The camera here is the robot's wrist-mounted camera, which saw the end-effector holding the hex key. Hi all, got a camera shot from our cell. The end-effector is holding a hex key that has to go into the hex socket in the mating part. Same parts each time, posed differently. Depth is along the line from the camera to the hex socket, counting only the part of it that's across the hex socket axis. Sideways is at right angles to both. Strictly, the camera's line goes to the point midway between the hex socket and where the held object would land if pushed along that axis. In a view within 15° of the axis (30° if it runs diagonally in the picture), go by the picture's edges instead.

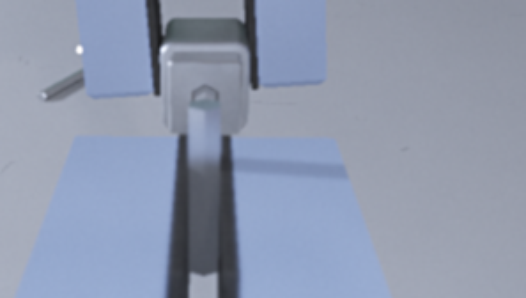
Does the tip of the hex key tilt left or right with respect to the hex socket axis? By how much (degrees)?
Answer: 0 degrees
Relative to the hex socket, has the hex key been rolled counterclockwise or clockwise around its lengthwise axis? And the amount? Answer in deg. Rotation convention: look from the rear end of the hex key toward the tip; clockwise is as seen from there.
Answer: 0 degrees
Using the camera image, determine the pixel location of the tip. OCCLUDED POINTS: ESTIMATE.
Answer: [204, 102]
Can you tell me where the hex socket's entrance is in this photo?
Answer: [205, 98]
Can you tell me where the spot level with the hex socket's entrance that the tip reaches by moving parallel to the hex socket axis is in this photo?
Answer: [205, 98]
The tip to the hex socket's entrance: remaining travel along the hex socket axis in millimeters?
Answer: 1.8 mm

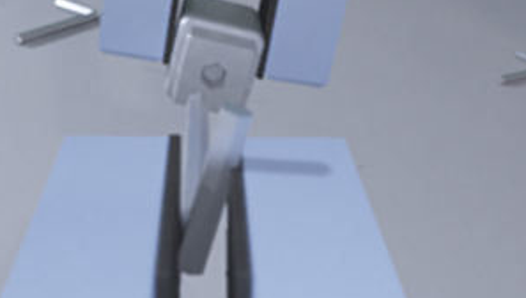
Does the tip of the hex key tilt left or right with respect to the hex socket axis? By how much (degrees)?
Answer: 0 degrees
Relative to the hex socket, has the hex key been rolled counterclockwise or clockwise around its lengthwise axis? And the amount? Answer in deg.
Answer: 2 degrees clockwise
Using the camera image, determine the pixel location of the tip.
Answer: [198, 102]
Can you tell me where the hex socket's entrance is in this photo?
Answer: [214, 77]
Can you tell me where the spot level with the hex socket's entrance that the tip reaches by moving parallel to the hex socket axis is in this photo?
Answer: [198, 86]
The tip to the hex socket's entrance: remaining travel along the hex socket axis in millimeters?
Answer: 8.0 mm

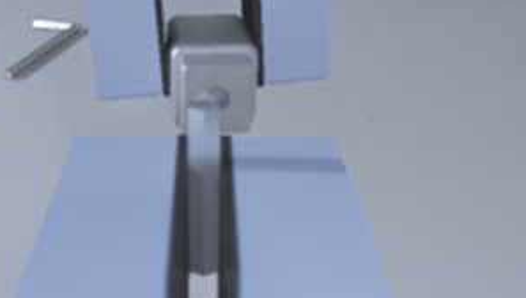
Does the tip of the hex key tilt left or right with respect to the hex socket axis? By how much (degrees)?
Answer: 5 degrees right
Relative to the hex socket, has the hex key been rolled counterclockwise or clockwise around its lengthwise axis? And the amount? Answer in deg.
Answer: 0 degrees
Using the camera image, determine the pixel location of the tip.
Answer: [205, 102]
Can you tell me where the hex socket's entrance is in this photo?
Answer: [217, 100]
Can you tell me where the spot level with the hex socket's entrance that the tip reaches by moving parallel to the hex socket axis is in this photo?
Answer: [201, 88]
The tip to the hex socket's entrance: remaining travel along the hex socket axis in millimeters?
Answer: 6.1 mm

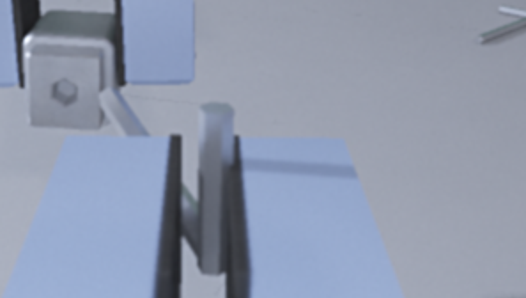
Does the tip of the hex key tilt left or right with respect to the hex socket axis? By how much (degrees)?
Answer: 19 degrees left
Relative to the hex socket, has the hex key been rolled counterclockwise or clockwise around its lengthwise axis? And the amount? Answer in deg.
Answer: 3 degrees counterclockwise
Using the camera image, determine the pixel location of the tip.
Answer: [109, 97]
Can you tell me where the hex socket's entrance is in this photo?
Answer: [64, 92]
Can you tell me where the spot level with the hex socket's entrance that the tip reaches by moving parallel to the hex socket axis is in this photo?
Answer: [110, 93]
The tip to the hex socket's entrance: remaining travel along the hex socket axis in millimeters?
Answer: 2.0 mm

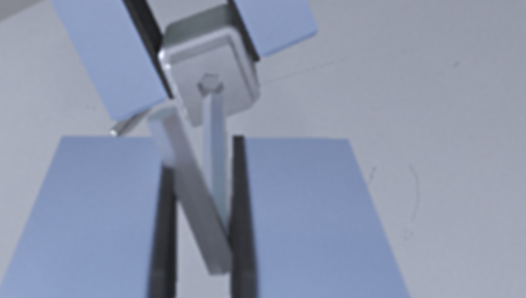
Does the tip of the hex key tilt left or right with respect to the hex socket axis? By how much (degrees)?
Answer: 0 degrees
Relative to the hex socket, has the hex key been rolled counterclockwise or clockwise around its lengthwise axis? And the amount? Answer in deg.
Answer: 1 degree clockwise
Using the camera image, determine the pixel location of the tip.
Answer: [214, 102]
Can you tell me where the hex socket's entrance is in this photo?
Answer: [210, 86]
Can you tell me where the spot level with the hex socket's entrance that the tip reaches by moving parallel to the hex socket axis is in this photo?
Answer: [213, 80]
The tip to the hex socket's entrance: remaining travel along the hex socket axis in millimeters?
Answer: 11.7 mm

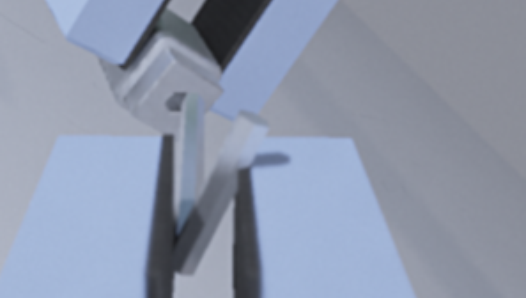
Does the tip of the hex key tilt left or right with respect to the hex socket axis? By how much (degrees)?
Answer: 10 degrees right
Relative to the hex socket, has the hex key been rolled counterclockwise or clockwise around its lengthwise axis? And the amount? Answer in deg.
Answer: 15 degrees counterclockwise
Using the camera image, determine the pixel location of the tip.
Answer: [193, 102]
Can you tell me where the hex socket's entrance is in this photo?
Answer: [178, 103]
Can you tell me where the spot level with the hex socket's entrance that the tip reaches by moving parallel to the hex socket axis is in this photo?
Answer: [180, 78]
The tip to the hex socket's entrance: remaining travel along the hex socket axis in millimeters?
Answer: 8.3 mm

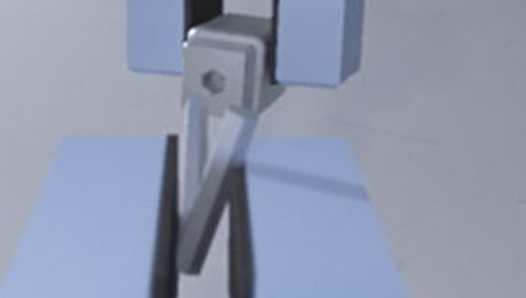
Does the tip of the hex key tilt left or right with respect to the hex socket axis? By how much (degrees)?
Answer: 21 degrees left
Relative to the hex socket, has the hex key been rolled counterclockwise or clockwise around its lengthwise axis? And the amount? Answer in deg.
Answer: 15 degrees clockwise
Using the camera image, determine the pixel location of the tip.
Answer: [196, 102]
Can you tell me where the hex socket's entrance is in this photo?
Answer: [212, 82]
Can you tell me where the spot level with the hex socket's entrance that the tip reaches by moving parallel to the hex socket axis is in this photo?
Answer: [225, 82]
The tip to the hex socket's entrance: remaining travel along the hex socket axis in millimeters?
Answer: 14.4 mm

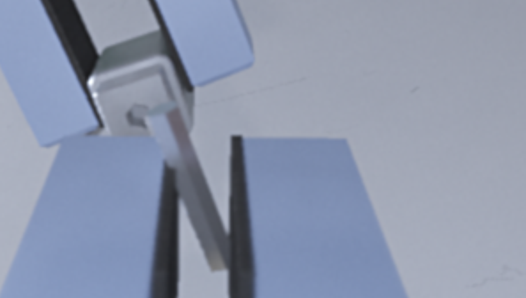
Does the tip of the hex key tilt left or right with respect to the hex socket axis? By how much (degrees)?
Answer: 10 degrees left
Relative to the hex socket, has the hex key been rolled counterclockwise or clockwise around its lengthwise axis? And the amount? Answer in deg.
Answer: 1 degree counterclockwise
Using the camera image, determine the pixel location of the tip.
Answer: [155, 119]
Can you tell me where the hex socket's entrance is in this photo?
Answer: [139, 117]
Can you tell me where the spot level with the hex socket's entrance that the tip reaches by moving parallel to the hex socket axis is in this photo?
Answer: [156, 110]
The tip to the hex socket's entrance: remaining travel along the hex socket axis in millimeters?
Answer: 4.6 mm
